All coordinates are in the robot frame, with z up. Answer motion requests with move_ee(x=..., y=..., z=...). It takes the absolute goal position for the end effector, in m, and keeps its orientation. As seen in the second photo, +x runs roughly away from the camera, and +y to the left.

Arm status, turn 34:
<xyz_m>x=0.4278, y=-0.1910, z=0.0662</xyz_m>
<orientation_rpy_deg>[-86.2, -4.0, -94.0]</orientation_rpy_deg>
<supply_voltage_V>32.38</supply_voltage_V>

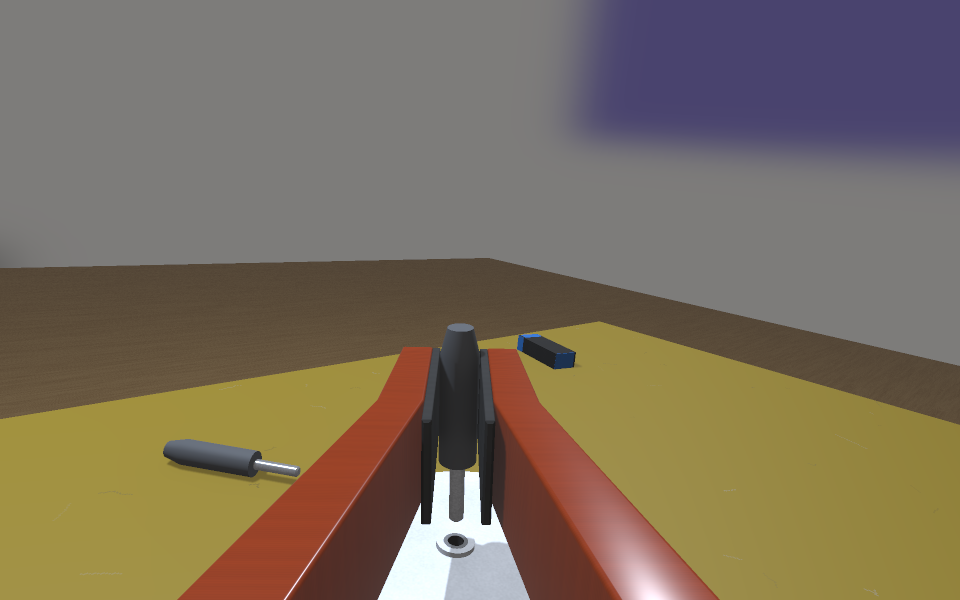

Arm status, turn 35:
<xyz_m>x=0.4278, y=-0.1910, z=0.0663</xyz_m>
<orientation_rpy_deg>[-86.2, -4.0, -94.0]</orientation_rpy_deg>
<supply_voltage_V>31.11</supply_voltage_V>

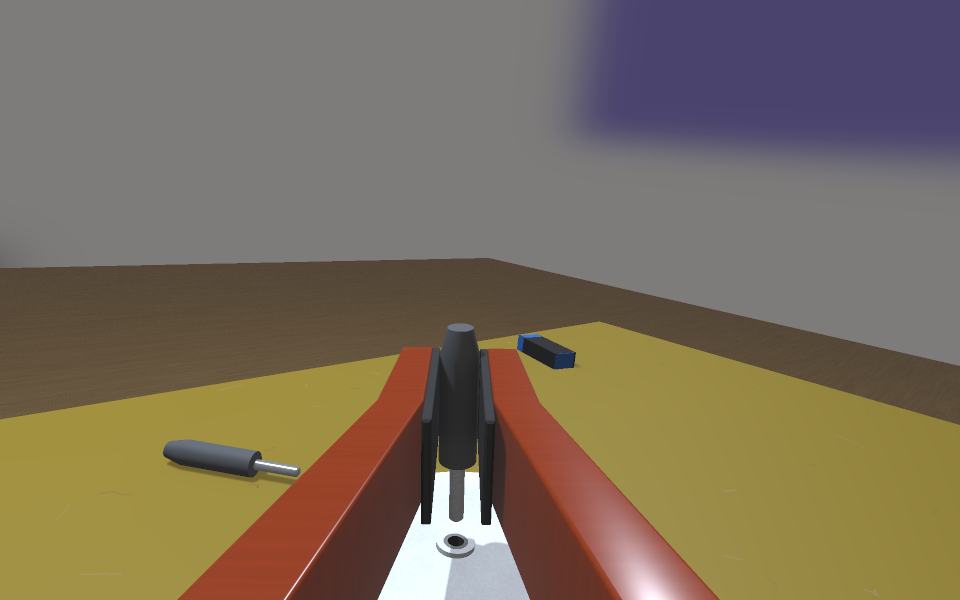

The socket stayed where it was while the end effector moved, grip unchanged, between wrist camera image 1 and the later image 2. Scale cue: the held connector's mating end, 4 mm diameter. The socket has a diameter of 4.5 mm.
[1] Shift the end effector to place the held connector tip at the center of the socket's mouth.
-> move_ee(x=0.4275, y=-0.1915, z=0.0597)
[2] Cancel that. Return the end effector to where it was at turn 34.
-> move_ee(x=0.4278, y=-0.1910, z=0.0662)
